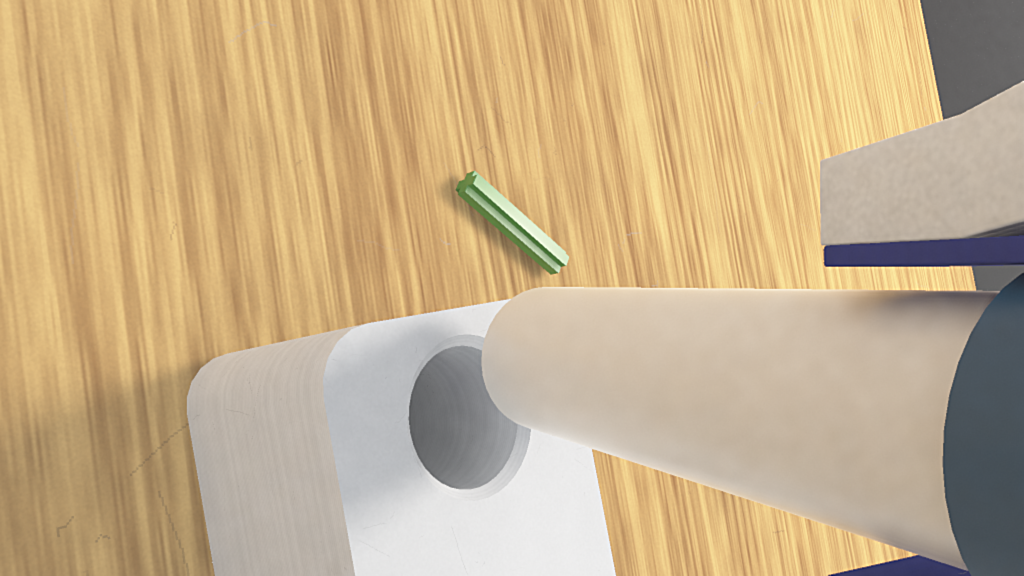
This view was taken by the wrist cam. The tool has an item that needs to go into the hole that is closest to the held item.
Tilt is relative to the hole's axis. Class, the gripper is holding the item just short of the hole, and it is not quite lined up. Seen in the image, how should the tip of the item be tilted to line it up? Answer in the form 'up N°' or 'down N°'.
down 8.7°
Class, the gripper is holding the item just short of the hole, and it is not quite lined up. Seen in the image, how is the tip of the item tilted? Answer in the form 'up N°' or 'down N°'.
up 8.7°
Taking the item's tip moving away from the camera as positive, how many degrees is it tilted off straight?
17.3°
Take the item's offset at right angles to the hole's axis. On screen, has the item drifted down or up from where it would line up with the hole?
Up
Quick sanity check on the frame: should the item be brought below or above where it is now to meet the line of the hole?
Below
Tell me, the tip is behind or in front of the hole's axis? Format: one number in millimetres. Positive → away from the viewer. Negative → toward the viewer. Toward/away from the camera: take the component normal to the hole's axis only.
8.6
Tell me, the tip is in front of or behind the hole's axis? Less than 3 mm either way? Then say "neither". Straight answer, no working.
Behind
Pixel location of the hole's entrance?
[472, 416]
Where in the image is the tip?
[543, 357]
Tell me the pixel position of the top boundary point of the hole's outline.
[466, 344]
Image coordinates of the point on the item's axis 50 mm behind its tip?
[715, 385]
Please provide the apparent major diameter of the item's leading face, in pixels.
127 px
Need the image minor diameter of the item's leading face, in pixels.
110 px
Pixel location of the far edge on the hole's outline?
[524, 409]
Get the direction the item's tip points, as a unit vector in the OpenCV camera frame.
[-0.45, 0.00, 0.89]
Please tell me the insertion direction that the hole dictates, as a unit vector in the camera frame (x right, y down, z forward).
[-0.68, 0.16, 0.71]
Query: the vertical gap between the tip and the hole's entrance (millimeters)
12.3 mm
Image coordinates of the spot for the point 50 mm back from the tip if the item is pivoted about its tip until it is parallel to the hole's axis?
[779, 326]
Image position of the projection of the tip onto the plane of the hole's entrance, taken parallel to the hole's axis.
[500, 363]
